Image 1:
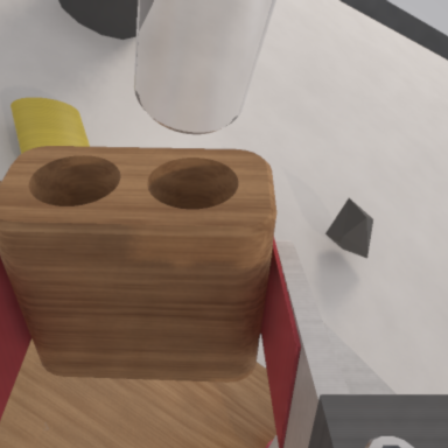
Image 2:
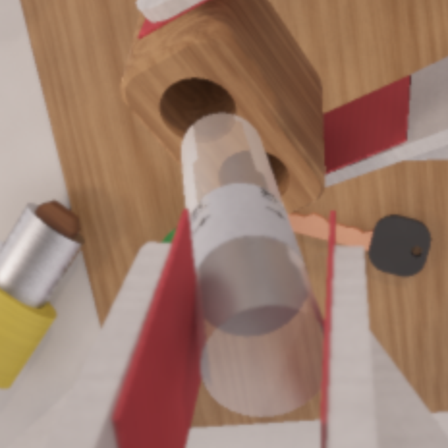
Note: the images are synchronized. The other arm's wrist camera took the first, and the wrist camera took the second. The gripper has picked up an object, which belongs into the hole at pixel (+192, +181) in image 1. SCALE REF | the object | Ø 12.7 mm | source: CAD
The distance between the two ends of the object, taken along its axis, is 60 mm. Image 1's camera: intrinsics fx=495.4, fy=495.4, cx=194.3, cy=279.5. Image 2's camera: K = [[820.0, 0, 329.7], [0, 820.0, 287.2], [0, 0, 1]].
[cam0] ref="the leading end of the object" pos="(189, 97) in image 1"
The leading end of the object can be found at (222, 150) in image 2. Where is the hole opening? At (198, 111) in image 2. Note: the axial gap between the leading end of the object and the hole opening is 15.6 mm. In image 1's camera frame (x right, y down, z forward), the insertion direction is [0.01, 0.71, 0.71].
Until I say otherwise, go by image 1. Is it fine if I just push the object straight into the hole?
No. Swing the object's tail end 9° left and 17° away from the camera, pivoting on its tip. Move the object 6.2 mm away from the camera. Then guide it straight in.
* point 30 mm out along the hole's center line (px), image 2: (181, 227)
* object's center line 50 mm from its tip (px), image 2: (256, 311)
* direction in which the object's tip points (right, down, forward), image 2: [-0.19, -0.48, 0.86]
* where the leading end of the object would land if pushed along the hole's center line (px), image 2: (227, 95)
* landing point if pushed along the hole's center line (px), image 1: (190, 207)
